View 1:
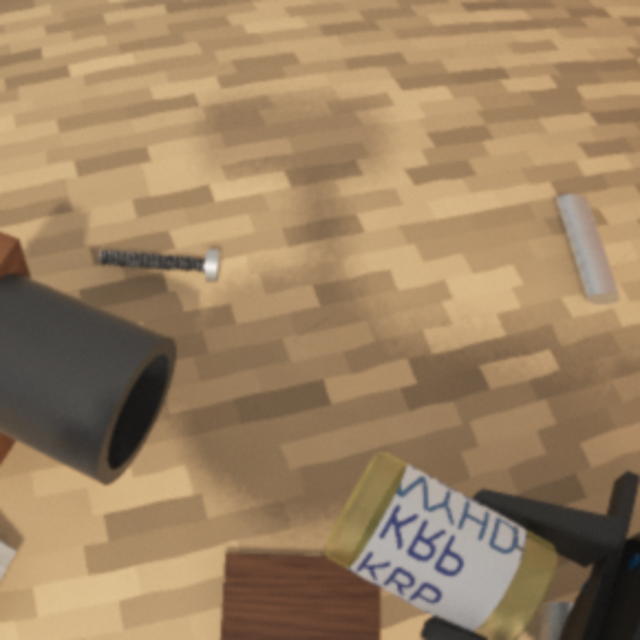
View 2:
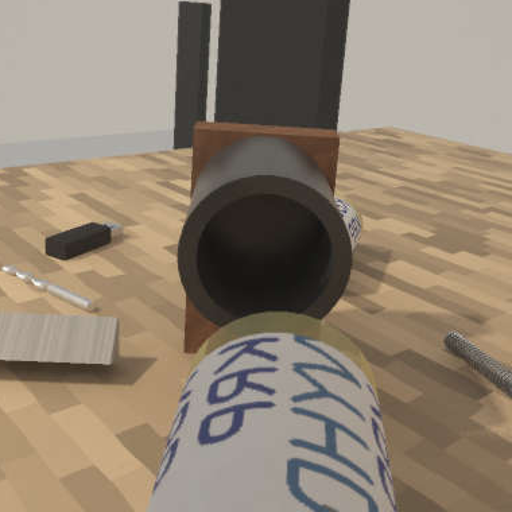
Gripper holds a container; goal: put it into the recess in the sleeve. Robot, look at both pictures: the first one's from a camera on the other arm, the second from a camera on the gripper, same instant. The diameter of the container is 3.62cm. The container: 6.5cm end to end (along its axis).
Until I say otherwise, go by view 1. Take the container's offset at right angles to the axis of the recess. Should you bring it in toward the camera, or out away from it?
Out away from it
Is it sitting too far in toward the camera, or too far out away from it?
Too far in toward the camera
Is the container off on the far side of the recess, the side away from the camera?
No
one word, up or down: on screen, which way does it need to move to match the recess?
down
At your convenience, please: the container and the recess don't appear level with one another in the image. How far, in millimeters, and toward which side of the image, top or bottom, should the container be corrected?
Toward the bottom, 2.0 mm
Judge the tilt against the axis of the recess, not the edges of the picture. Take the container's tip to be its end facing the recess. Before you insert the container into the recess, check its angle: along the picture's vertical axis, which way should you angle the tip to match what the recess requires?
Down
